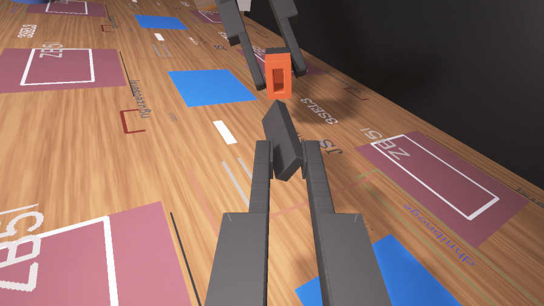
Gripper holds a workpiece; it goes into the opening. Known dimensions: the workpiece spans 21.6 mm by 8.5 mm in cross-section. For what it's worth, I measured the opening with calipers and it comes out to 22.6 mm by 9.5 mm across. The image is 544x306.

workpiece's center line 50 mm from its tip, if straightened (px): (272, 152)
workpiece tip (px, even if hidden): (272, 111)
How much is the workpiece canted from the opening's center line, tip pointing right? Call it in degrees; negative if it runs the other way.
-10
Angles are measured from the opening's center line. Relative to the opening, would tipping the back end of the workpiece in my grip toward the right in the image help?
No
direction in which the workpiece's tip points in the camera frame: [-0.17, -0.68, 0.71]
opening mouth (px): (278, 81)
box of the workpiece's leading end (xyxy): [262, 99, 283, 122]
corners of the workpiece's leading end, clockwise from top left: (276, 99), (283, 103), (270, 122), (262, 119)
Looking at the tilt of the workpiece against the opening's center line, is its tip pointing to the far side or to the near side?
near side
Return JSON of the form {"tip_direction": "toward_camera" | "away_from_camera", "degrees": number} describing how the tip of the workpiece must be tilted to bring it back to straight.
{"tip_direction": "away_from_camera", "degrees": 4}
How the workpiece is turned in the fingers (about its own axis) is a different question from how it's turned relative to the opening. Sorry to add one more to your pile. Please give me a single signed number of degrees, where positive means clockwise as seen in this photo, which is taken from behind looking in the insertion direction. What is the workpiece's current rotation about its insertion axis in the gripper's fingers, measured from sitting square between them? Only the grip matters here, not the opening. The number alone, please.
32
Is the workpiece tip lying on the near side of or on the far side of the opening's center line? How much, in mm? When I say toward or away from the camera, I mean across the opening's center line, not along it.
far side, 0.3 mm
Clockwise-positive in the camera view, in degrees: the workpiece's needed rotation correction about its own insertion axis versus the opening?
-35°
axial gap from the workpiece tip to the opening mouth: 55.5 mm
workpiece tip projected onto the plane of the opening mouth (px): (273, 81)
